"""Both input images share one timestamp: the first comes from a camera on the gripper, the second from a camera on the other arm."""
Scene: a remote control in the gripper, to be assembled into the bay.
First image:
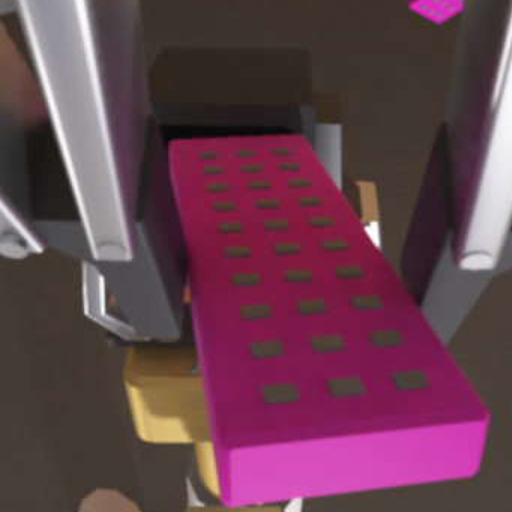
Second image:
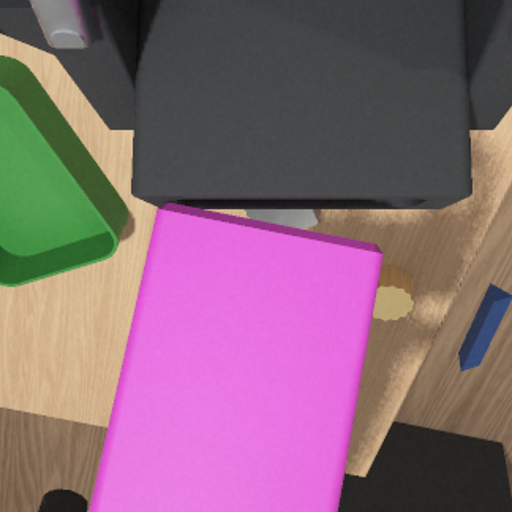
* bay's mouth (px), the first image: (220, 153)
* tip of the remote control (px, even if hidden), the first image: (237, 158)
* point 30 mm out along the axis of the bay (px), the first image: (211, 192)
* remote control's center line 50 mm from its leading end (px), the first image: (264, 227)
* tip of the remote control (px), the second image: (272, 224)
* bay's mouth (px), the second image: (301, 203)
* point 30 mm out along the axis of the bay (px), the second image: (301, 375)
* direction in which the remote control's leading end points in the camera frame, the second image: [0.19, -0.97, 0.16]
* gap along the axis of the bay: 3.8 mm
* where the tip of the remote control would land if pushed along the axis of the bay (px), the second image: (272, 202)
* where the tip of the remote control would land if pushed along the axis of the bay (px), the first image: (238, 154)
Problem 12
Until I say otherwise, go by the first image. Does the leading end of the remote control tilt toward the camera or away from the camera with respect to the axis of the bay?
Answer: away
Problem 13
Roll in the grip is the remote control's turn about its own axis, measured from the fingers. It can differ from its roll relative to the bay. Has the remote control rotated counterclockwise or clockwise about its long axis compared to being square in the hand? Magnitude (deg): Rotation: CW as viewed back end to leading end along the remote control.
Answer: 0°
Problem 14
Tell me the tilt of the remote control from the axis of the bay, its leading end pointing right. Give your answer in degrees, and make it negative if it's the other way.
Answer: -11
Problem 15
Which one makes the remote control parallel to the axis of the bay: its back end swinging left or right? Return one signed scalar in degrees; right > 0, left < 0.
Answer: -11
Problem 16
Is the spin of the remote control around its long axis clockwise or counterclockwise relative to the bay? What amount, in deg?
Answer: 0°
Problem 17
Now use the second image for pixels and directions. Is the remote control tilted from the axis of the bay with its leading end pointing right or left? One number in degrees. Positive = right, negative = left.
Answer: +11
